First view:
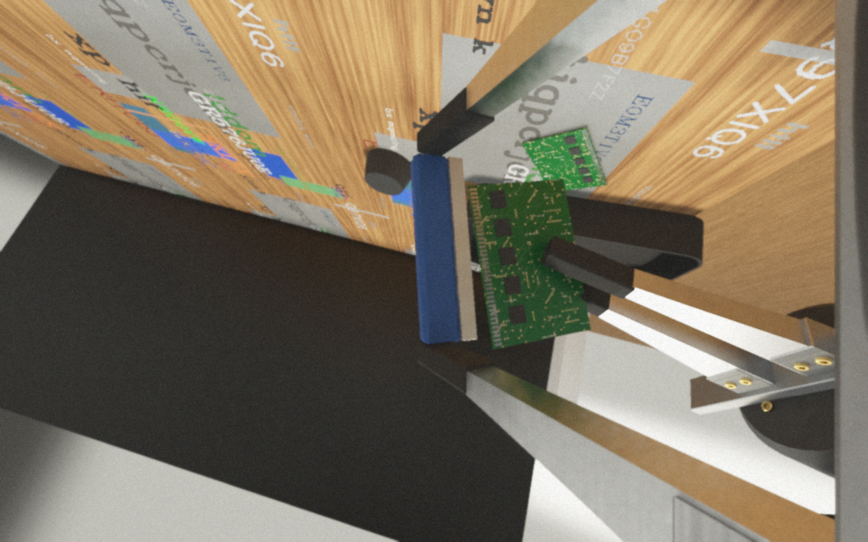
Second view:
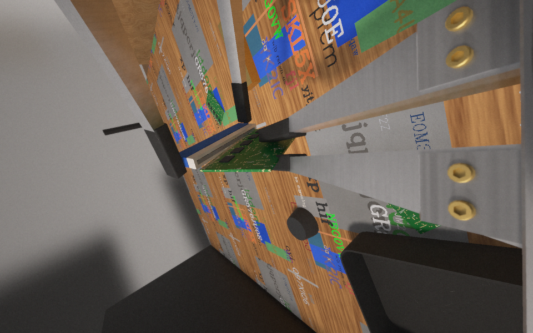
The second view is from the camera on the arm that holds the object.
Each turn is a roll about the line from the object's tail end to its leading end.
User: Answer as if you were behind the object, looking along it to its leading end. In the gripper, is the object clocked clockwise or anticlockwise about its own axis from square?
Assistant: anticlockwise
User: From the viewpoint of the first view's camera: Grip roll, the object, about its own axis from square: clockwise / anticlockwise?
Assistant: clockwise
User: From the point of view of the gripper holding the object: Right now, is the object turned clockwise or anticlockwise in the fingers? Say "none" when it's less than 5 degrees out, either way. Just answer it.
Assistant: anticlockwise
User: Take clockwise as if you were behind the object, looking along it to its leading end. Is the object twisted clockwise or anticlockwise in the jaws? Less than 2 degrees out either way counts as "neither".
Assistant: anticlockwise
